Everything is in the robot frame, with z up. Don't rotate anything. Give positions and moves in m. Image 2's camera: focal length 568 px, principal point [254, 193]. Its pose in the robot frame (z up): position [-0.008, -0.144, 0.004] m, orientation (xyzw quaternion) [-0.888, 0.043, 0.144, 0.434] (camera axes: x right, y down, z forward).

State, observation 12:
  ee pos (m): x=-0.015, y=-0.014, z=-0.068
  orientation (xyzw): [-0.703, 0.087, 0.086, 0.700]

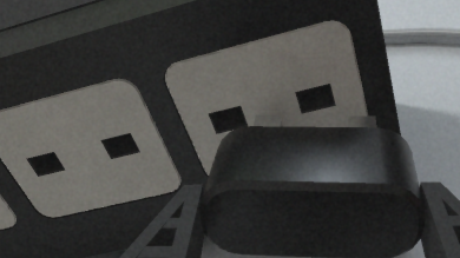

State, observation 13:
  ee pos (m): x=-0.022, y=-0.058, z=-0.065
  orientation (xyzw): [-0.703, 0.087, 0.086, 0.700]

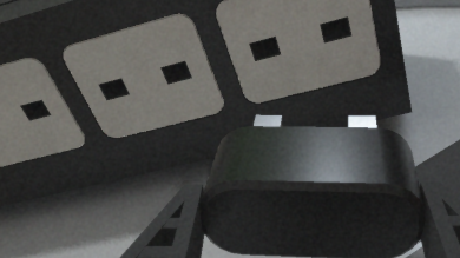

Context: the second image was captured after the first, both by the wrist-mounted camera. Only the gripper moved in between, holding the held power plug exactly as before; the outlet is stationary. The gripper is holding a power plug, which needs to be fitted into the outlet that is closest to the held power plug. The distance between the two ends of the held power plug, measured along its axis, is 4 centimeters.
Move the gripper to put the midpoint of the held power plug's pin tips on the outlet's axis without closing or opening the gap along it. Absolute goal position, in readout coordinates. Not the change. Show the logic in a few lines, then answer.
Now at x=-0.022, y=-0.058, z=-0.065
Move by x=-0.002, y=0.000, z=0.002
x: -0.022 - 0.002 = -0.024
y: -0.058 + 0.000 = -0.058
z: -0.065 + 0.002 = -0.063
Answer: x=-0.024, y=-0.058, z=-0.063
